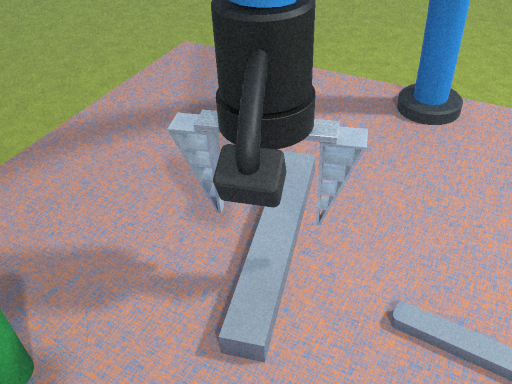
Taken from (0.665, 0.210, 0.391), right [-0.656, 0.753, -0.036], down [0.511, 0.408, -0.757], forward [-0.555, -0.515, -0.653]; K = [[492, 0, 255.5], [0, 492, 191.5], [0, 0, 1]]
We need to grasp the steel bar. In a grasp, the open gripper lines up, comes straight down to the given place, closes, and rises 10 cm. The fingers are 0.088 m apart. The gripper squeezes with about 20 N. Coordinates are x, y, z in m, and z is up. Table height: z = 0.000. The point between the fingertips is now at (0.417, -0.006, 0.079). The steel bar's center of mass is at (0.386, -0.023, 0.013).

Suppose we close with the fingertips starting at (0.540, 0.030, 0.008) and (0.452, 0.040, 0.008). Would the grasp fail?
Yes

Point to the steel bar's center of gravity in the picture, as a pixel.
(276, 237)
